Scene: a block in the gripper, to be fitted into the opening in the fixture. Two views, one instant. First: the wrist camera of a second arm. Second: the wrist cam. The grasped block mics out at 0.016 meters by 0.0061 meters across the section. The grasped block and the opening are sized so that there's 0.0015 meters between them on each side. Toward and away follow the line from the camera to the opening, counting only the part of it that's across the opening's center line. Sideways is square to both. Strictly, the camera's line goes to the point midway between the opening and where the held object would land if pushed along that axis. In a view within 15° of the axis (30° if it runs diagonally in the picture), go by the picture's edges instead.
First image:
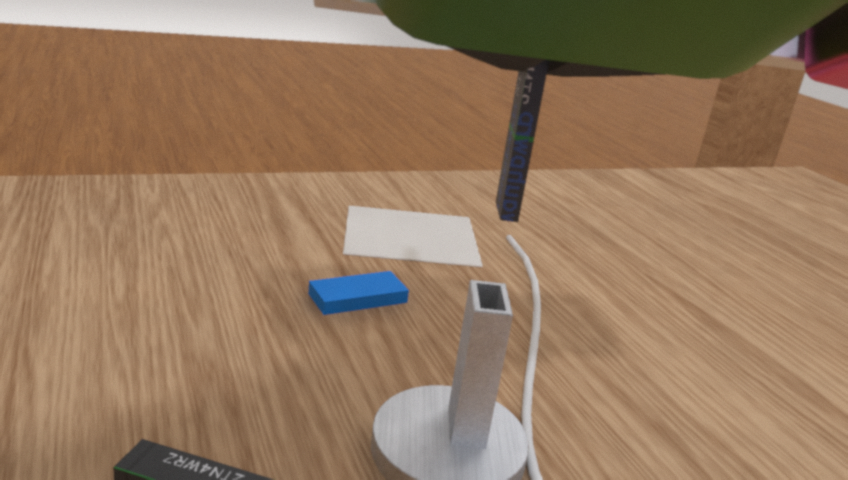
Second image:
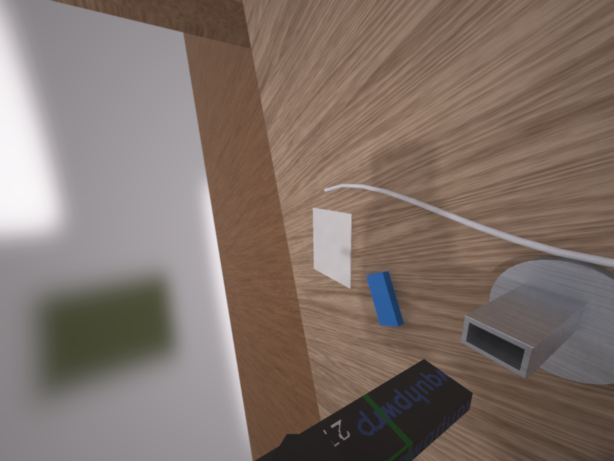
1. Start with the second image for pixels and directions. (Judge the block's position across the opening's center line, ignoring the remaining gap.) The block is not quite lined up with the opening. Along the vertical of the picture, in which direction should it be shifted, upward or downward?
Upward
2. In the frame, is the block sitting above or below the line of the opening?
Below
